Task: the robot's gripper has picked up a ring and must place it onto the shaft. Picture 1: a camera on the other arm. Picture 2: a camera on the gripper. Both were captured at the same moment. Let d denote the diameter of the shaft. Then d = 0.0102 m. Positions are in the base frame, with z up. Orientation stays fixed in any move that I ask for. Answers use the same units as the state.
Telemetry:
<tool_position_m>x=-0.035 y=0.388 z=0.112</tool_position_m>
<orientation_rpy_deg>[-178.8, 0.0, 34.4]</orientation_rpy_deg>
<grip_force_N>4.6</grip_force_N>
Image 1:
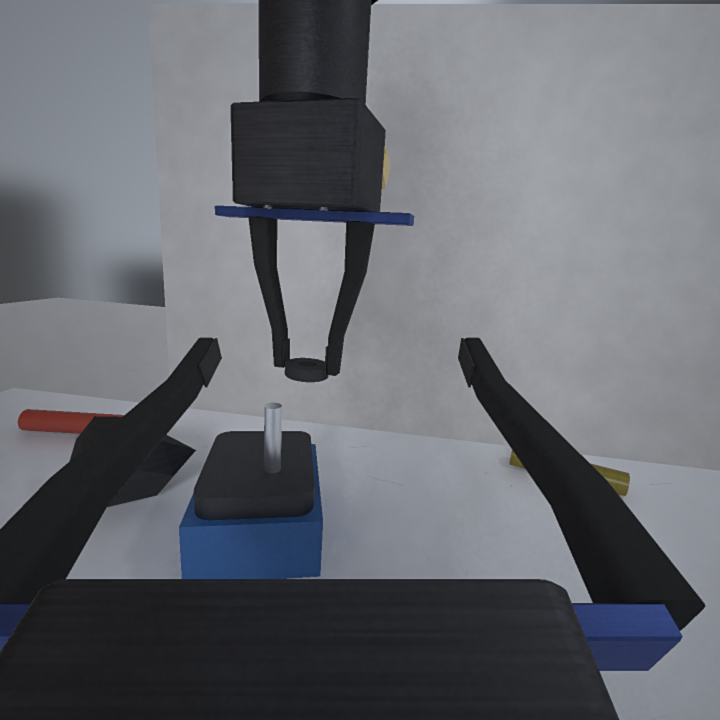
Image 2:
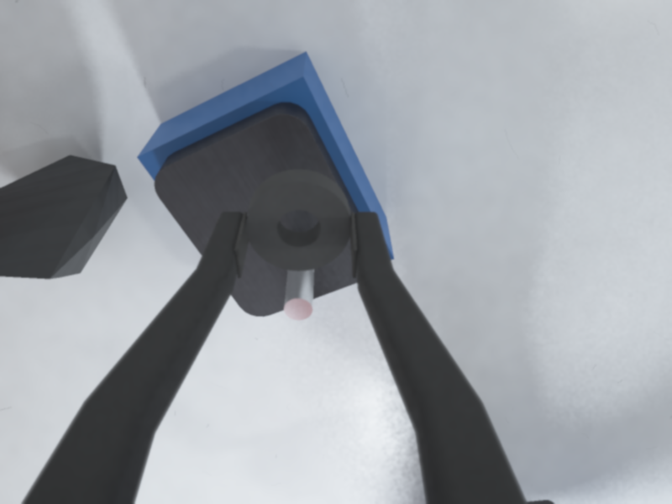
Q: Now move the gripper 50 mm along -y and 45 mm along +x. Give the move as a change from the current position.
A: x=0.045 y=-0.050 z=0.000
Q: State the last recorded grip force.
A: 4.6 N
